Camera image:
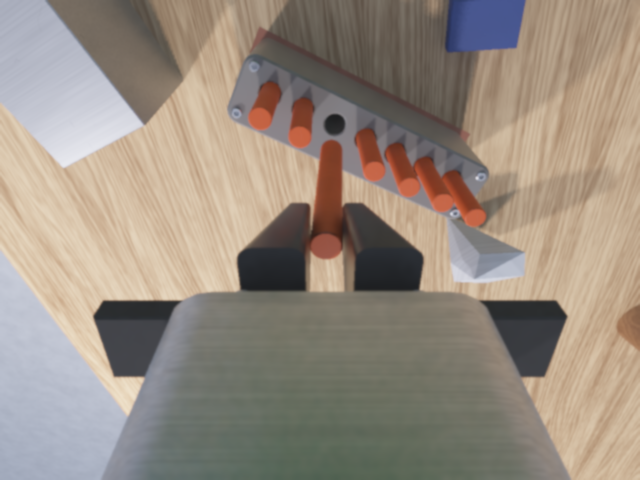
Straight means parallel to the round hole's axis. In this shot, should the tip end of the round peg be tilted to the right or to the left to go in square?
It should be tilted to the left.
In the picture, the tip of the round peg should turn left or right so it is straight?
left
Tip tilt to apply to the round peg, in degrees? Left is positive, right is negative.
+2°
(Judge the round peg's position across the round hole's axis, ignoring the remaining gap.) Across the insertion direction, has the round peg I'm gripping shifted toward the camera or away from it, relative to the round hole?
It has shifted away from the camera.
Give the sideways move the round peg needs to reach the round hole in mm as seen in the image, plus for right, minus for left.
+2.6 mm
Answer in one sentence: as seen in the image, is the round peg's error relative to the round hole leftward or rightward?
Its error is leftward.
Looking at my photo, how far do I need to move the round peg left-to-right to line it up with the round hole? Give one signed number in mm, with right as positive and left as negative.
+2.6 mm
